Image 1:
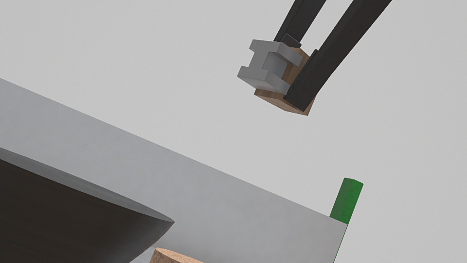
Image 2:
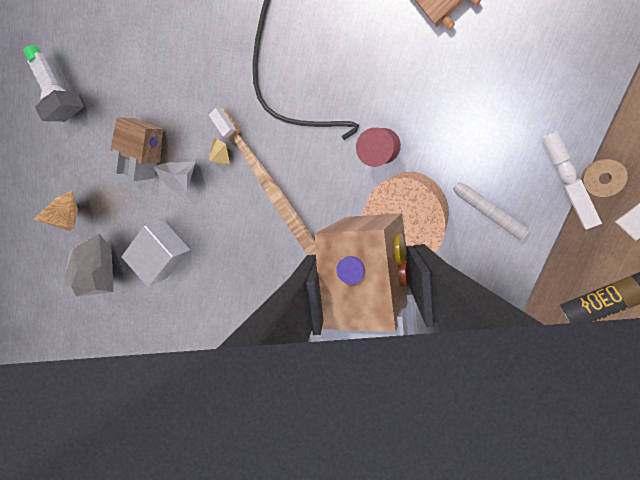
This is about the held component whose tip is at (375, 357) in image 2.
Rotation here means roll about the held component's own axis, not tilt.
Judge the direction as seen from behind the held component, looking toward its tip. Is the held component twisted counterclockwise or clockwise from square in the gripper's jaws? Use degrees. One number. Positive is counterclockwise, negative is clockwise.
-16
